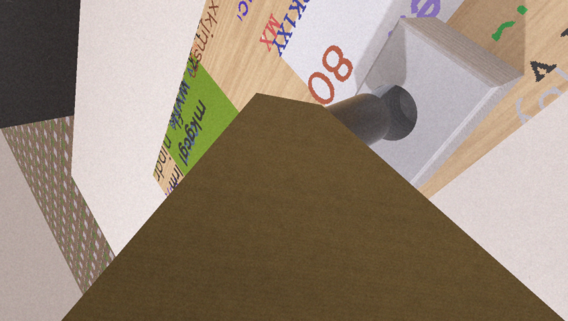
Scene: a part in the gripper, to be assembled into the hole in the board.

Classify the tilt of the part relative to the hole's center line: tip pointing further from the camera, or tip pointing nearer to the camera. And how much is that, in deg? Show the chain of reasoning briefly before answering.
If it were straight, the part would be seen about 34° from end-on
It's seen about 31° from end-on
Its tail end leans 34 - 31 = 3° nearer to the camera, so its tip points further from the camera
Answer: 3° further
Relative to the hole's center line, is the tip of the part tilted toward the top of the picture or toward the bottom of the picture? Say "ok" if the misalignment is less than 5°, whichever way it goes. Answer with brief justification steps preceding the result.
Tip at [366, 118]
10 mm back along its center line: [353, 124]
If it were straight, that would be at [352, 123]
The difference has a component of 1.4 px toward the bottom of the picture
At about 2.75 px/mm, that's 1.4 / 2.75 = 0.5 mm
Its tail end leans asin(0.5 / 10) = 3° that way, so its tip points toward the top of the picture
Answer: ok
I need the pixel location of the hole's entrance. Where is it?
[389, 113]
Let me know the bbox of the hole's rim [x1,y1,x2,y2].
[364, 84, 417, 140]
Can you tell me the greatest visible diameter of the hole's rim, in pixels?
57
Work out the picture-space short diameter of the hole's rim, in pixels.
52
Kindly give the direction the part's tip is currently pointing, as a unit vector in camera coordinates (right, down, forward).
[0.64, -0.31, 0.70]
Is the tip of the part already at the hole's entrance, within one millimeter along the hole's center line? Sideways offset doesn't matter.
no
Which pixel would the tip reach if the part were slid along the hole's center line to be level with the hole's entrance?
[388, 110]
